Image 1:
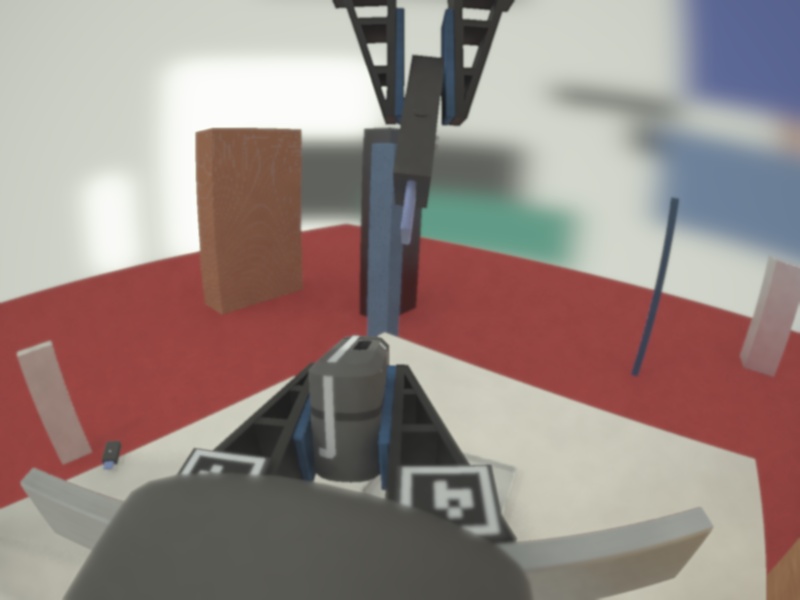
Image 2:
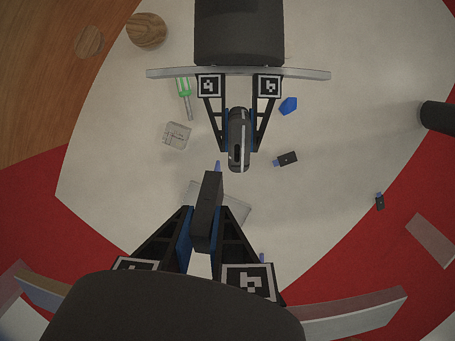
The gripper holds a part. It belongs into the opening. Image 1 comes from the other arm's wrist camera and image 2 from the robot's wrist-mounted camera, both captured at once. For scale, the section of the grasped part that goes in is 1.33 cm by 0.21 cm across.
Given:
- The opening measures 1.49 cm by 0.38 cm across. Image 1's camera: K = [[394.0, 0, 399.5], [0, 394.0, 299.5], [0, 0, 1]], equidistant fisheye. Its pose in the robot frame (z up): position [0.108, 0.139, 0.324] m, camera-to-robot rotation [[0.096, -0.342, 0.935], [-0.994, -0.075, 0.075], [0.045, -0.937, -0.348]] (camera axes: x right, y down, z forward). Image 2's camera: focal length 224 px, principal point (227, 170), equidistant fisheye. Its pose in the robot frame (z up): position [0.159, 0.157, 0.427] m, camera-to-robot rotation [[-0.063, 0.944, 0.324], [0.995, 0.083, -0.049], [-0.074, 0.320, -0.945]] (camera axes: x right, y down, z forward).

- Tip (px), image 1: (405, 236)
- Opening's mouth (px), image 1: (362, 345)
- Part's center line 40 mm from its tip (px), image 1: (423, 100)
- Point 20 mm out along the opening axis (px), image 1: (362, 267)
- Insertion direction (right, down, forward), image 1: [0.00, 1.00, 0.05]
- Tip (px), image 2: (218, 168)
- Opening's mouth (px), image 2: (237, 153)
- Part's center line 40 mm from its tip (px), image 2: (204, 229)
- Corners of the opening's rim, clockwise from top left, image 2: (234, 144), (240, 144), (239, 162), (234, 162)
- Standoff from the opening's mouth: 27 mm
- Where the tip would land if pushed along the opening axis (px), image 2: (220, 144)
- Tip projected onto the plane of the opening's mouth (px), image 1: (405, 350)

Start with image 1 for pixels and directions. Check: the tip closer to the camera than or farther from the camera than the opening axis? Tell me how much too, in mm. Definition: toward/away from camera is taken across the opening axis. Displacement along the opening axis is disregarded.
Closer, 7 mm

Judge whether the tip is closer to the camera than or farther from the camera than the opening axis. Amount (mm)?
Closer, 7 mm

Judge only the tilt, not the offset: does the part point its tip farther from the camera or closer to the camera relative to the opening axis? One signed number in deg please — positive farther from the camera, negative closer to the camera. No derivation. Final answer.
-10.6

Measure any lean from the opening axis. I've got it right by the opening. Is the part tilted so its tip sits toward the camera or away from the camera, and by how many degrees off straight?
Tip toward the camera, 10.6°

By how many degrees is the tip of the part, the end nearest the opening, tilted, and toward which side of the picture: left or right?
7.8° to the left
